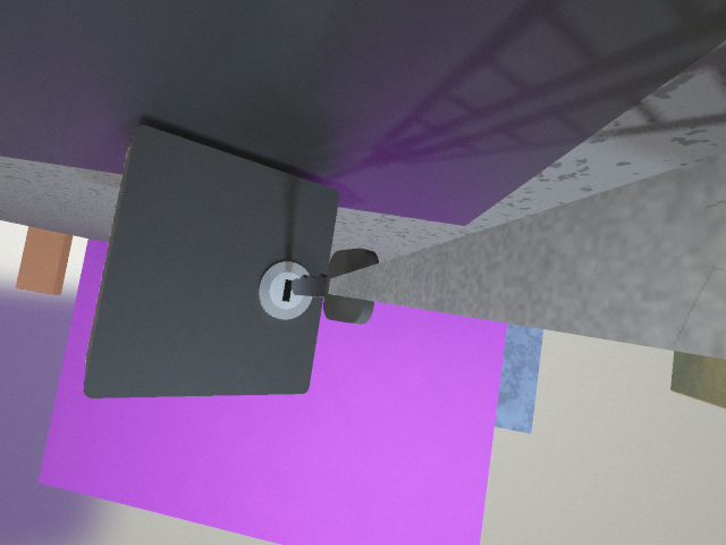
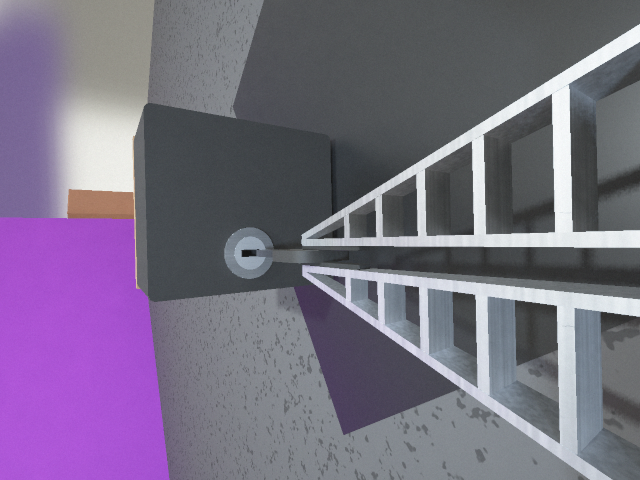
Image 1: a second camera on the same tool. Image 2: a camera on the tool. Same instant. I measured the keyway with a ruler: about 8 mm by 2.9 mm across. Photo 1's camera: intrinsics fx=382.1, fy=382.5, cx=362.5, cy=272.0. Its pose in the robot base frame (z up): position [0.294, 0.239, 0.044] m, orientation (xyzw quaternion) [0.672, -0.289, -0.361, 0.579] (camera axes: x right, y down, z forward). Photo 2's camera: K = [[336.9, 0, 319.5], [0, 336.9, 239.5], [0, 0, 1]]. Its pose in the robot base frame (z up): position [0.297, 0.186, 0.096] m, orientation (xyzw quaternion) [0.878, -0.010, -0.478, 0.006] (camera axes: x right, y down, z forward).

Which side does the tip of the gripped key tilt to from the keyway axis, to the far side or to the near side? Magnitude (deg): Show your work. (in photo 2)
If it were straight, the gripped key would be seen about 23° from end-on
It's seen about 26° from end-on
Its back end leans 26 - 23 = 3° to the far side, so its tip points to the near side
So: 3° to the near side
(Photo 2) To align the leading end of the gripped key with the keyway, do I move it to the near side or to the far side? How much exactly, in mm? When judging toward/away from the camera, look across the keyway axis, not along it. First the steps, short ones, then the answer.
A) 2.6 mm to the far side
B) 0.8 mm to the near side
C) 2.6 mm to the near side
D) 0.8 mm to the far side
Photo 2: tip at (261, 252), keyway at (250, 253)
Photo 1: tip at (294, 284), keyway at (287, 290)
Let g be the gap along the axis, d the offset away from photo 2's camera, and s the offset downward in photo 2
s ≈ -0.3 mm
In photo 2 it looks 4.4 mm out along the axis: 0.36 g + 0.93 d = 4.4
In photo 1 it looks -2.6 mm across the axis (down is positive): -1.0 d + 0.07 s = -2.6
Solving: g = 5.6 mm, d = 2.6 mm
So: C
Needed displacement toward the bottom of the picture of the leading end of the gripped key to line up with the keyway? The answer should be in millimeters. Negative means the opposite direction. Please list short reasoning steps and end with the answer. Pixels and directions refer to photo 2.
Tip at (261, 252), keyway at (250, 253)
Gap along the axis ≈ 5.5 mm
Pushed straight in, it lands at (256, 252)
Its miss has a component of 0.8 px toward the top of the picture
Scale that way ≈ 2.43 px/mm
Offset = 0.8 / 2.43 = 0.3 mm
So: 0.3
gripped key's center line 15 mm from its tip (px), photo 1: (315, 284)
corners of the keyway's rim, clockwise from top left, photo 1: (285, 279), (292, 280), (289, 302), (281, 301)
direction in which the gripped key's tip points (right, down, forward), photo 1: [-0.58, 0.01, 0.82]
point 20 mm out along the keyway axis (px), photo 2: (271, 254)
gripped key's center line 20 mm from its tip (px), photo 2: (286, 253)
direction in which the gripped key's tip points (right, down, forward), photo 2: [-0.58, 0.01, 0.82]
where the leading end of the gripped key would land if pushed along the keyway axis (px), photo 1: (288, 283)
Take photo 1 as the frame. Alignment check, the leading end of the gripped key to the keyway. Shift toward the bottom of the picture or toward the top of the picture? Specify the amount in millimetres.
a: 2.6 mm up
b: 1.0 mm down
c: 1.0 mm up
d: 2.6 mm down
d
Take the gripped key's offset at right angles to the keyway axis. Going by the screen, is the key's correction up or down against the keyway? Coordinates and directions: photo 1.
The correction is down on the screen.
